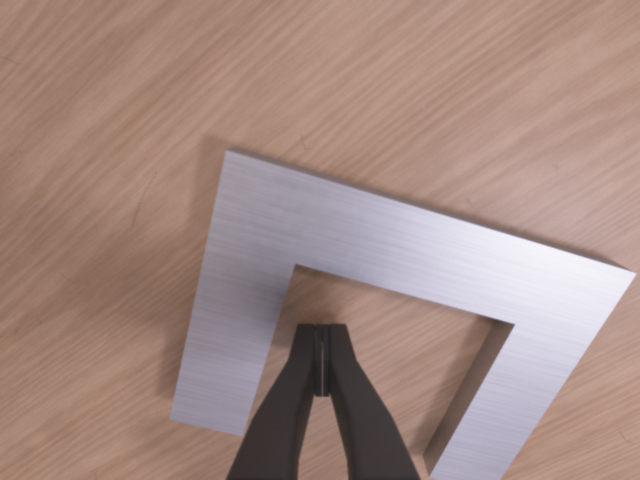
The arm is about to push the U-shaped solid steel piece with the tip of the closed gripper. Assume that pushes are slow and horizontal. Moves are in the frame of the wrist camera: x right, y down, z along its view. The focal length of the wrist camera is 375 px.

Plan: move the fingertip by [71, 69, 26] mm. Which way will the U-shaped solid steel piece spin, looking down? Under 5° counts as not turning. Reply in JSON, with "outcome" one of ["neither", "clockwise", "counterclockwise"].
{"outcome": "counterclockwise"}
